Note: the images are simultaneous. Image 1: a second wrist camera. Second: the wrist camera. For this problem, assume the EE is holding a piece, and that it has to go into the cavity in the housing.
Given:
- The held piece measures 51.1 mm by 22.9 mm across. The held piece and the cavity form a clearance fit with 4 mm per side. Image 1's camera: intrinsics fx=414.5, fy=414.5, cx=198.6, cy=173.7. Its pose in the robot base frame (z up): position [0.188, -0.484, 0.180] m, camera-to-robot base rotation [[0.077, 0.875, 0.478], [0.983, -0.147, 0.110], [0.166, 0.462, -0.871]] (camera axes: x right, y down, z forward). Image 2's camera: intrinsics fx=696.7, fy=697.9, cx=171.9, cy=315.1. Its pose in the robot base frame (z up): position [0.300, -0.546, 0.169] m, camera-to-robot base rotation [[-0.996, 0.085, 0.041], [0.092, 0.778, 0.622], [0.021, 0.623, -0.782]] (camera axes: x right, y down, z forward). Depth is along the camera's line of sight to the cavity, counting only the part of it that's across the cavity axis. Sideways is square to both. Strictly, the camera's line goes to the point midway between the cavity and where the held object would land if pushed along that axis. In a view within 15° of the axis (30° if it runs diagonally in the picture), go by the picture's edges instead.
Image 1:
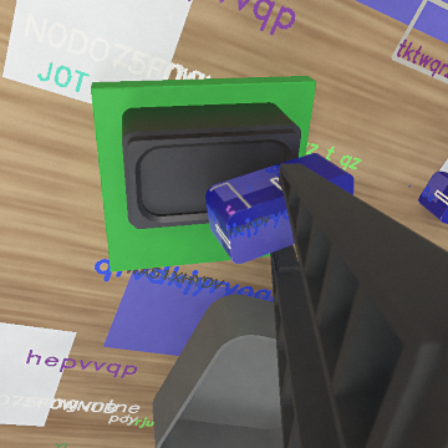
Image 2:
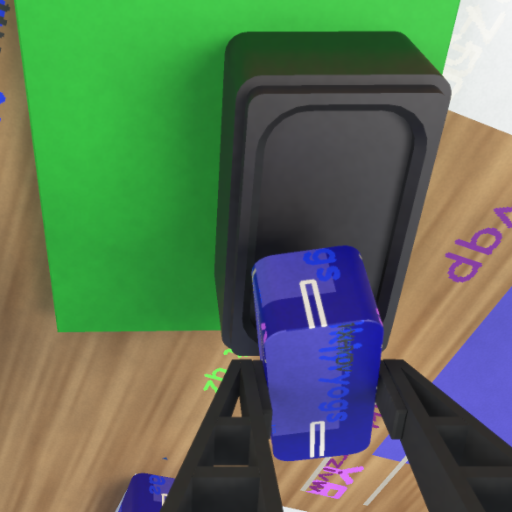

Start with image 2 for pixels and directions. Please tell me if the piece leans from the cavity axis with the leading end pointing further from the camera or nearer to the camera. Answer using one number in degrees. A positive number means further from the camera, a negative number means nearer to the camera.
-11
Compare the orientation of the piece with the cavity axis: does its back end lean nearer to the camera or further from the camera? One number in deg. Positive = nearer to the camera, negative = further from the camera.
-11
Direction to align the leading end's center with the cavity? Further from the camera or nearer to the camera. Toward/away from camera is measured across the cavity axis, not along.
Nearer
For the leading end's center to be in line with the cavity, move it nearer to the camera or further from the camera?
Nearer
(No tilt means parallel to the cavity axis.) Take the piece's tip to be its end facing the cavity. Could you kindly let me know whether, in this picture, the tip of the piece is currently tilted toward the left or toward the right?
The tip is tilted toward the right.
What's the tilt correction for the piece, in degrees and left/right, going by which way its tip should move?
3° left
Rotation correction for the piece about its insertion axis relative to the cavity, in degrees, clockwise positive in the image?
+9
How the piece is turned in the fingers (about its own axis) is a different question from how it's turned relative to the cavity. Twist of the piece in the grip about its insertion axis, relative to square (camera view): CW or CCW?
CCW
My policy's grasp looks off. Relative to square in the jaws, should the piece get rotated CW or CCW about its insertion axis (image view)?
CW
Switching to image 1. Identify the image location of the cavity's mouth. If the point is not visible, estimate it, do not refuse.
[215, 182]
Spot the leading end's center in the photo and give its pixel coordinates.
[266, 193]
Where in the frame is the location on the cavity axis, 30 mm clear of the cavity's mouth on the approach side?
[233, 224]
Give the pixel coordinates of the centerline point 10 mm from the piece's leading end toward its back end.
[279, 205]
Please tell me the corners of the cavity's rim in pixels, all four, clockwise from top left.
[139, 151], [290, 143], [281, 209], [143, 220]
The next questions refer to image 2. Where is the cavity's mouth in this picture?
[326, 242]
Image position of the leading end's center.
[306, 327]
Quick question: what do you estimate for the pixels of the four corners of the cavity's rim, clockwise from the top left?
[269, 114], [425, 113], [371, 341], [248, 343]
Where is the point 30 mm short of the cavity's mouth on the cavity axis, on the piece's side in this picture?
[357, 328]
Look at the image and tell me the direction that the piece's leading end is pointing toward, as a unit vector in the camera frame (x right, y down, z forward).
[-0.04, -0.76, 0.65]
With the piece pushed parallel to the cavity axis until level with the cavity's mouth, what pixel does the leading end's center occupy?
[302, 311]
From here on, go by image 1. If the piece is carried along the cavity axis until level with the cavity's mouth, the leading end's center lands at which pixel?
[262, 185]
